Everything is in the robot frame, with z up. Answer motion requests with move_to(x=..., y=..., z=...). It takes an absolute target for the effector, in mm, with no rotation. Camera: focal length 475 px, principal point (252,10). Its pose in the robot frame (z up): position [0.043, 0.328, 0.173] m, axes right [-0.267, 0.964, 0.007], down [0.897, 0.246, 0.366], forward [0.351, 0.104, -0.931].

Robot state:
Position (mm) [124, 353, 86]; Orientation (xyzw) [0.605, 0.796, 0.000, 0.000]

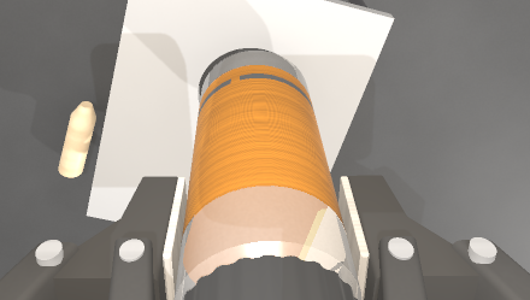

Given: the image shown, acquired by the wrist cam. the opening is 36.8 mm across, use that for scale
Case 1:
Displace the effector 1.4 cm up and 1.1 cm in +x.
move_to(x=135, y=353, z=100)

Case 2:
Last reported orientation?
[0.605, 0.796, 0.000, 0.000]
